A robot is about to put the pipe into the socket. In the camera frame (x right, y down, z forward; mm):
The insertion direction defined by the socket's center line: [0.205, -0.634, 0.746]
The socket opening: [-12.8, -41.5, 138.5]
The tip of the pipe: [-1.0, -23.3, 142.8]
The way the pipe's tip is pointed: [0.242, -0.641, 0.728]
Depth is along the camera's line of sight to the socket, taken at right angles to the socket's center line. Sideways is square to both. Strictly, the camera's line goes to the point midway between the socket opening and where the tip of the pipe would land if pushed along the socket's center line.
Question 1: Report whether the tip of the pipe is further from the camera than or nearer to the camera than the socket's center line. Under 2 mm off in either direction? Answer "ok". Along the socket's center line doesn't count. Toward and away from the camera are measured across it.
Further
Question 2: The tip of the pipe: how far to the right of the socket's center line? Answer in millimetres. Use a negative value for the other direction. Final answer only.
+19.3
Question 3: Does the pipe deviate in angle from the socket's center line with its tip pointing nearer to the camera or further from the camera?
Nearer
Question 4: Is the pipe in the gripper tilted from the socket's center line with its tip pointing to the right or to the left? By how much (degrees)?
Right, 2°
